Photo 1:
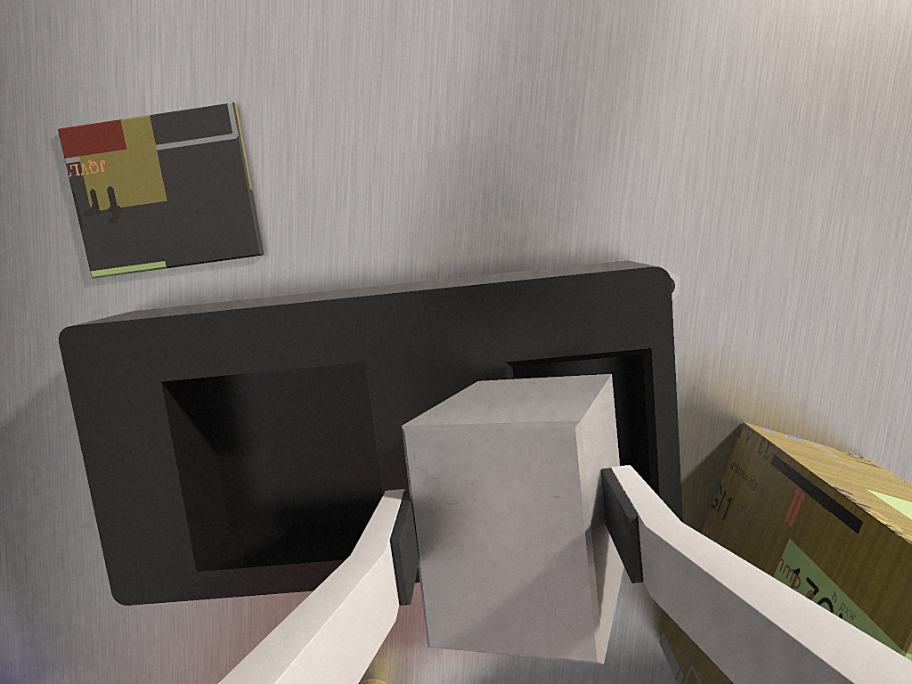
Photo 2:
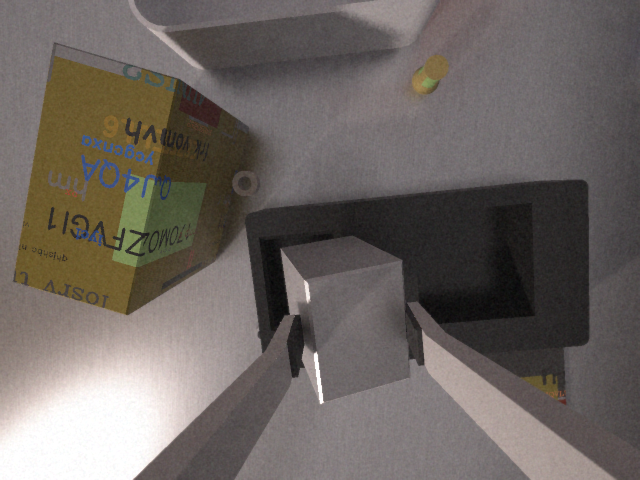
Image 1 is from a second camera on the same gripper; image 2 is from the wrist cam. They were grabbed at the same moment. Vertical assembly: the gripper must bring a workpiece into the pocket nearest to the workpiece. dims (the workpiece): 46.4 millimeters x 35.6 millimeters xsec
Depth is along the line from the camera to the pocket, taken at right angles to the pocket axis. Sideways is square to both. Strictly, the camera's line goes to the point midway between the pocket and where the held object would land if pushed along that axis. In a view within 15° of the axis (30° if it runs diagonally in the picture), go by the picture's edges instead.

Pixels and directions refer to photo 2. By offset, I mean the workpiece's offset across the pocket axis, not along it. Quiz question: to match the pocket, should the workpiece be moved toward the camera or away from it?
Away from it

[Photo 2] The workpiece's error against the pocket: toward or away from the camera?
Toward

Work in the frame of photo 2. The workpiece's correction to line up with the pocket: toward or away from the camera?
Away

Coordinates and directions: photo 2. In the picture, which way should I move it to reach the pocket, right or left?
left

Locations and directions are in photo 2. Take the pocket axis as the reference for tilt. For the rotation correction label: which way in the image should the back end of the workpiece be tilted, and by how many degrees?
Left, 18°

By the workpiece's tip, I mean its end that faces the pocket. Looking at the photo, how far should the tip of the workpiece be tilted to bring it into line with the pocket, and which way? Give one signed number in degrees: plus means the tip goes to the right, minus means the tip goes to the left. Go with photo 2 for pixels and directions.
18°

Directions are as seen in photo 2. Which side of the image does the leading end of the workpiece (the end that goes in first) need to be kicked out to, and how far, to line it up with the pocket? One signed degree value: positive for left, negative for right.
-18°
